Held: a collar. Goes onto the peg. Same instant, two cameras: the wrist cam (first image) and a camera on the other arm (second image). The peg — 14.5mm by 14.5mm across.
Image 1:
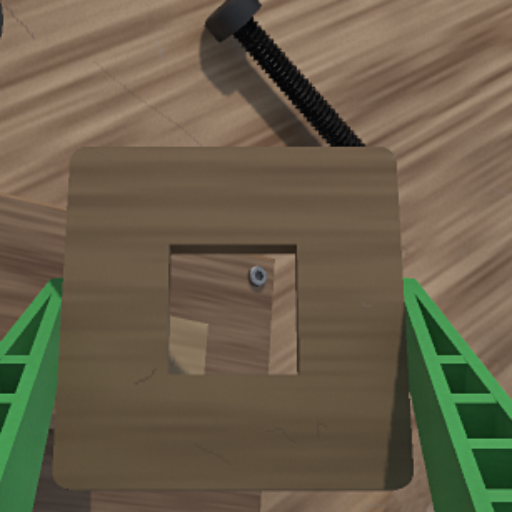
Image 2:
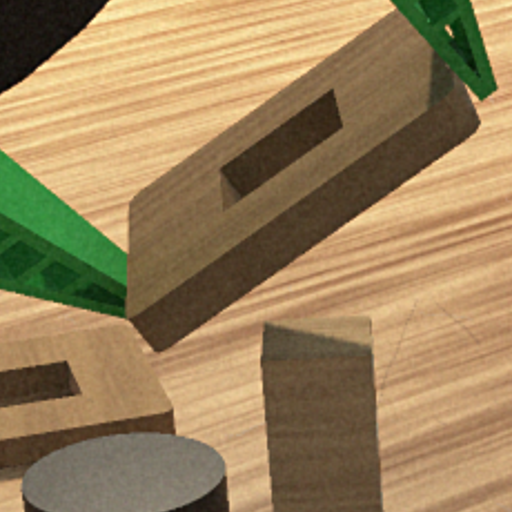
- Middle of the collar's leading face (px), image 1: (233, 316)
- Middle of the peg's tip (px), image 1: (166, 360)
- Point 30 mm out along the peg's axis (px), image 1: (267, 334)
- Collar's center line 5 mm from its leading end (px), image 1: (233, 309)
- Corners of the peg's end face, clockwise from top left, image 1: (131, 308), (208, 323), (201, 411), (121, 399)
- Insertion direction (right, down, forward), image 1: [-0.53, 0.30, 0.80]
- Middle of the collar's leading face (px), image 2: (306, 183)
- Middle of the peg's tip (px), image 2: (316, 337)
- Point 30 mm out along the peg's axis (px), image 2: (300, 121)
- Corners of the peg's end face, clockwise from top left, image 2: (264, 320), (370, 314), (371, 355), (260, 361)
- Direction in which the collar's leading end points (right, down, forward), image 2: [0.57, 0.74, 0.34]
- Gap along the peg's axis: 20.2 mm
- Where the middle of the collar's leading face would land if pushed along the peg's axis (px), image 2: (316, 326)
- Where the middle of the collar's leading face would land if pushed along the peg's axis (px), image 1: (168, 335)
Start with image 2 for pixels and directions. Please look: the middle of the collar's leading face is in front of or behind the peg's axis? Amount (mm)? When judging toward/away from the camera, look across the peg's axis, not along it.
4.1 mm behind
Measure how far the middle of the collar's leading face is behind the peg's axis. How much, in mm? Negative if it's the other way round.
4.1
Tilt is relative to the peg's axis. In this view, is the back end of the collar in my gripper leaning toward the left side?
Yes
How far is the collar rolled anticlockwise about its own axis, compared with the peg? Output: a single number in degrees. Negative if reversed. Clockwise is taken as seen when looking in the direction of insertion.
5
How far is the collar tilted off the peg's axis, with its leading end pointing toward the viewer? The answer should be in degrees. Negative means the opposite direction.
-1
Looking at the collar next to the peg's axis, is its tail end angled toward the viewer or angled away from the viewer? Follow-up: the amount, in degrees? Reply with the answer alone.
1° toward
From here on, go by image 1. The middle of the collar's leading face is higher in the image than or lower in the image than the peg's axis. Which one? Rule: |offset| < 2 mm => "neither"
Higher
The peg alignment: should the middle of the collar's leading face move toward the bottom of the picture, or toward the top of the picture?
Down
